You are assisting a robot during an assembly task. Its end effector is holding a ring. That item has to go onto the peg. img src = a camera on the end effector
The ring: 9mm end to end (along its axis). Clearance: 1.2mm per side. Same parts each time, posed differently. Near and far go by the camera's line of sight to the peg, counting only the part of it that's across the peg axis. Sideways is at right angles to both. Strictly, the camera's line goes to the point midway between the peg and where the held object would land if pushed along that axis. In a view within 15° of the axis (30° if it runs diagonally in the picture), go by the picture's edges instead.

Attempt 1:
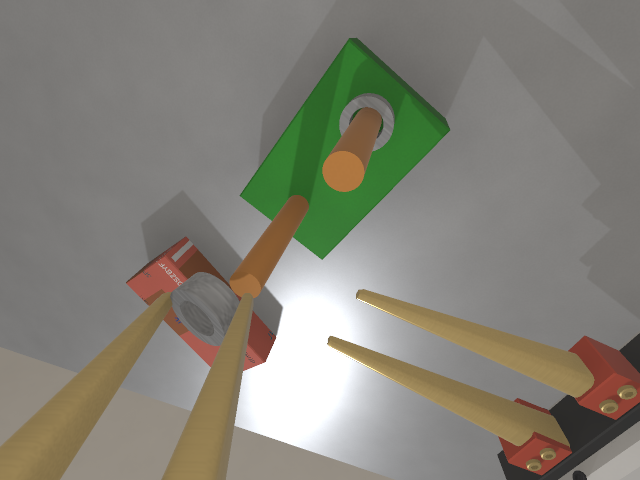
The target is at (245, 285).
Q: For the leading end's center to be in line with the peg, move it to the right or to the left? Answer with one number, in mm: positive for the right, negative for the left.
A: 4.3

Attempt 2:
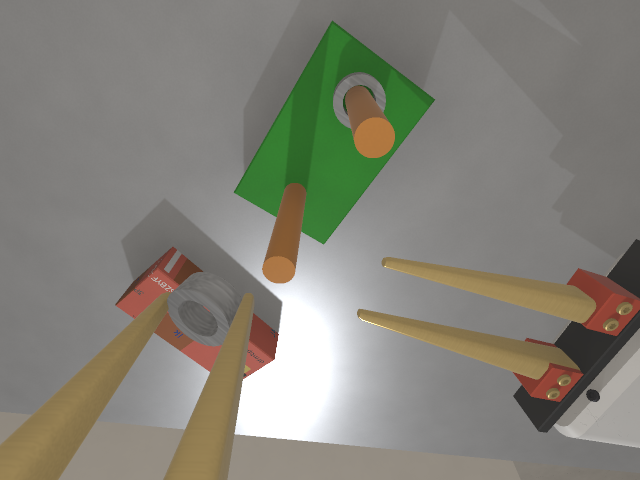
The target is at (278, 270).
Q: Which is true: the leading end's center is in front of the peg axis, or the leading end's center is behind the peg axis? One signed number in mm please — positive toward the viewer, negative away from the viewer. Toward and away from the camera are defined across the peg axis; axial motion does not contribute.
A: -10.0
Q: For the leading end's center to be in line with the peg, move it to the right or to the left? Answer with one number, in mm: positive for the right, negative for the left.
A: 15.6

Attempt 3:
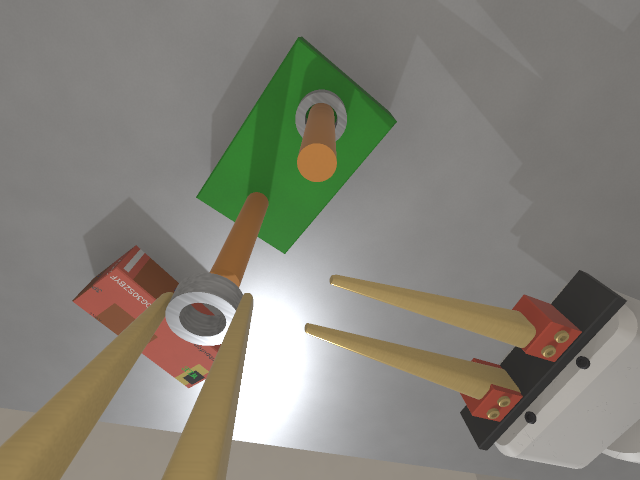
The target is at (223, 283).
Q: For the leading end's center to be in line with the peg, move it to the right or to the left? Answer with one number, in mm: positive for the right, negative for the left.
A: 1.5

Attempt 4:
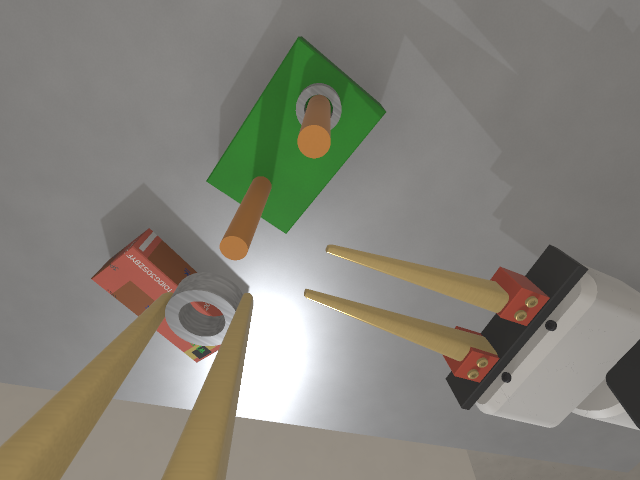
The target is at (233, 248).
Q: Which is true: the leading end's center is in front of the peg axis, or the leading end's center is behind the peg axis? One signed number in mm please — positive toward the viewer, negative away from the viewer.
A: 0.0
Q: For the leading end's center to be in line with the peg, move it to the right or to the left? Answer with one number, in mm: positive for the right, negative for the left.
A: 0.0

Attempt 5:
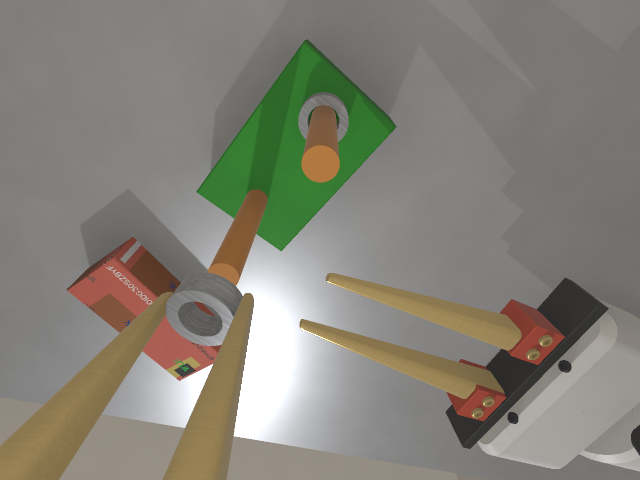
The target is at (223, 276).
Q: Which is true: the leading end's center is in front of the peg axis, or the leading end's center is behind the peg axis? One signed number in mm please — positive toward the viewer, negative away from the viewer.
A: 0.0
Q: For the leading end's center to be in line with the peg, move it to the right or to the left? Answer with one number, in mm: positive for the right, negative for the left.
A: 0.1

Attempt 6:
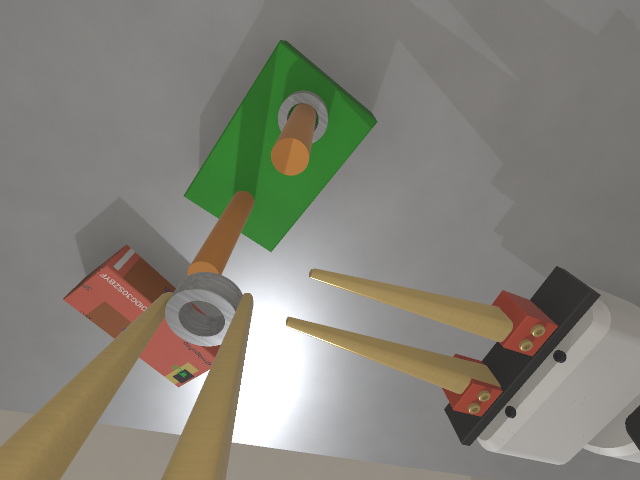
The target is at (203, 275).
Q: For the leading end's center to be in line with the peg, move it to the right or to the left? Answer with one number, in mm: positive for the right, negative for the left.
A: -5.5
